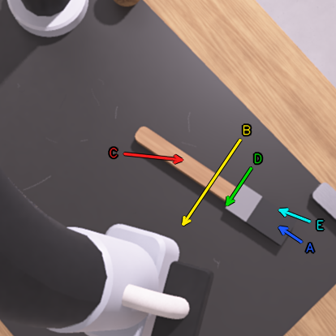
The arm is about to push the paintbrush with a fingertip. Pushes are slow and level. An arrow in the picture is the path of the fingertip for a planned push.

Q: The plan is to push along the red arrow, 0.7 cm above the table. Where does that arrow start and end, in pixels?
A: From (124, 153) to (181, 159)

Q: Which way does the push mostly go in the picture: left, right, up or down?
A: right

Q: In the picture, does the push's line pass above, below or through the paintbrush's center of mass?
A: Above it

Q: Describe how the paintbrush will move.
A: It slides, and turns clockwise by about 10° (seen from above).
